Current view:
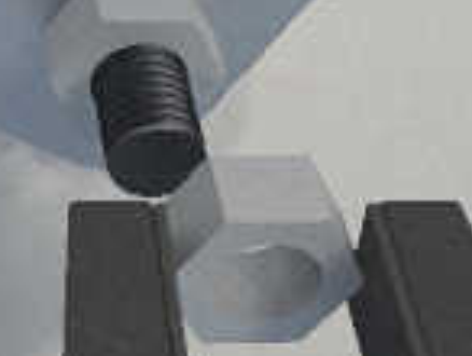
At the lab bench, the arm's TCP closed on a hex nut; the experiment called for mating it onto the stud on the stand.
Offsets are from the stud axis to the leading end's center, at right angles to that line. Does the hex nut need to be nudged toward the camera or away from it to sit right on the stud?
Toward it
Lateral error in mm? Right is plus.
8 mm
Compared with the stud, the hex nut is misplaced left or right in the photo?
Right
